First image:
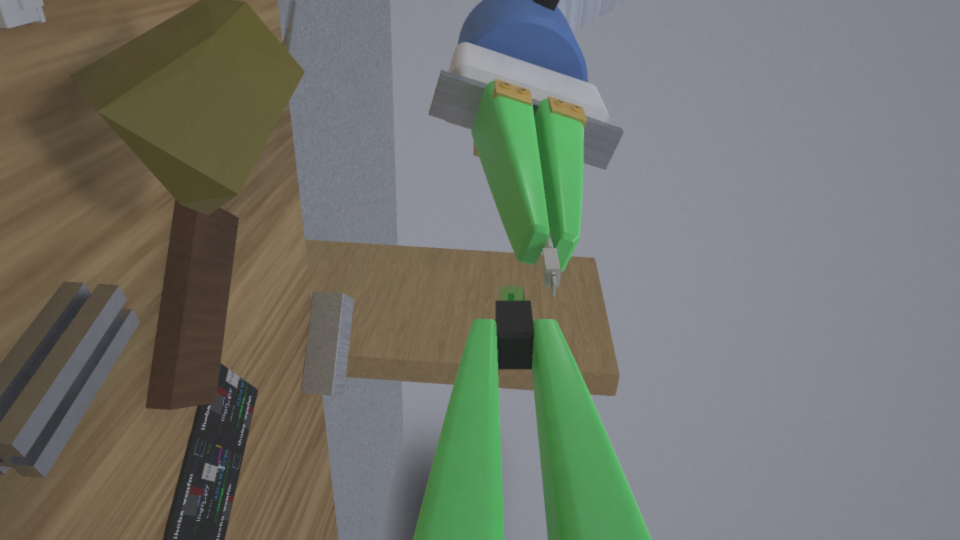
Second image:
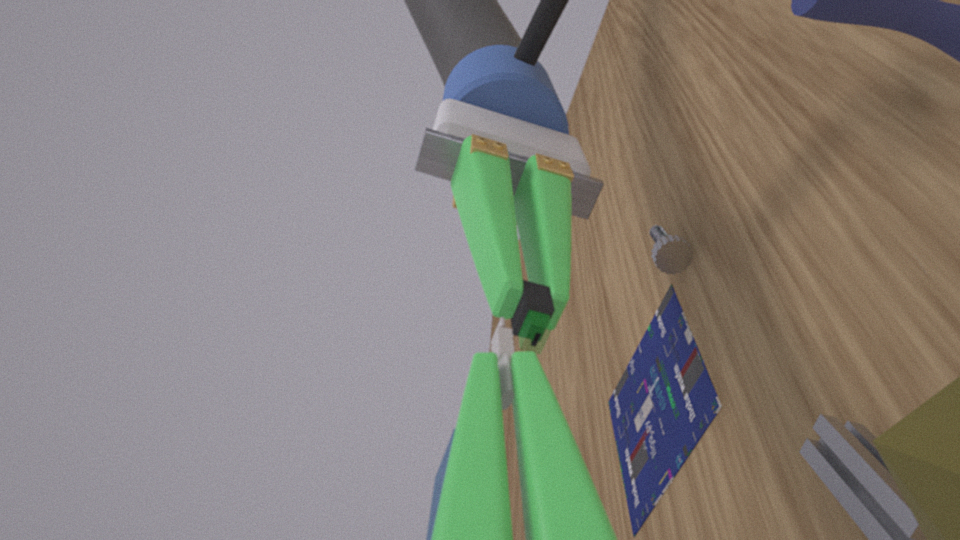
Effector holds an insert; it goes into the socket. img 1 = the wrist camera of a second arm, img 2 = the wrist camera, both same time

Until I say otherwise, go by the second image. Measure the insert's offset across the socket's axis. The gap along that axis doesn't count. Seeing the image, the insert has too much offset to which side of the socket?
The left
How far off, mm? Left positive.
10 mm
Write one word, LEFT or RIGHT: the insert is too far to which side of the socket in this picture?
LEFT
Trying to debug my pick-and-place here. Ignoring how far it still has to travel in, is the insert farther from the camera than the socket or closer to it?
Closer
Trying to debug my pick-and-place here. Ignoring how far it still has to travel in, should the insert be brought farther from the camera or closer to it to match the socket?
Farther
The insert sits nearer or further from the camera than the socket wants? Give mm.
Nearer, 9 mm.
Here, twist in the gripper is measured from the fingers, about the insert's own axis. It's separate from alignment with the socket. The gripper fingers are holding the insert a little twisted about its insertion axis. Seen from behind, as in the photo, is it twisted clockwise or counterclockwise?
Clockwise
